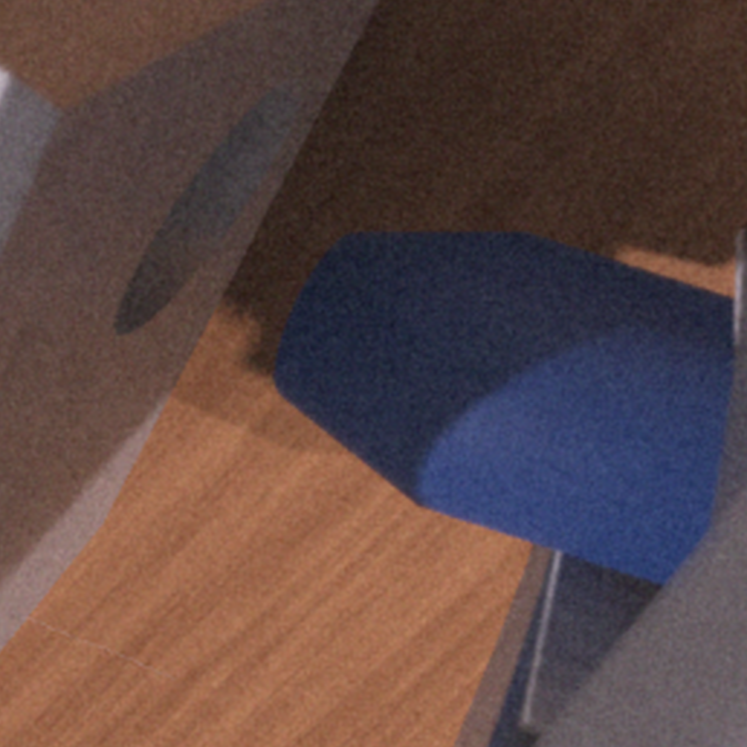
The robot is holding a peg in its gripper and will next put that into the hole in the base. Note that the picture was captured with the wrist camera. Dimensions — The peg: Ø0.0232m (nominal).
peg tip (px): (323, 312)
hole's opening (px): (217, 201)
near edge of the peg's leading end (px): (293, 305)
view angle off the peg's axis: 71°
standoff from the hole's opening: 11.8 mm
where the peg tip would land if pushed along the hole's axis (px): (192, 248)
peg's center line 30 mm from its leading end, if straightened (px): (625, 461)
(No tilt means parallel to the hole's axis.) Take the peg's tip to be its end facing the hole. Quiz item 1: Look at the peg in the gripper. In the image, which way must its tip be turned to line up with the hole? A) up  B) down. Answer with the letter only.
A
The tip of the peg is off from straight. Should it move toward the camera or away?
toward
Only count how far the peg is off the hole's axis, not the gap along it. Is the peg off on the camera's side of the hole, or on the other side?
the other side
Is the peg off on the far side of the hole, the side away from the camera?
Yes
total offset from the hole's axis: 5.0 mm
